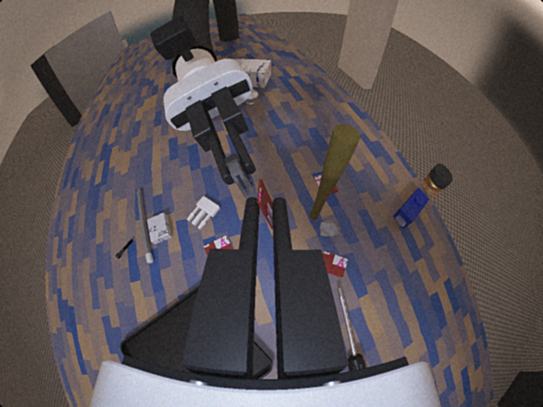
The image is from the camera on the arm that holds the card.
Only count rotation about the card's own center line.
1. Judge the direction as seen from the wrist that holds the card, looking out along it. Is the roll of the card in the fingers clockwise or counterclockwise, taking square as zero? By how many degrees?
counterclockwise, 23 degrees
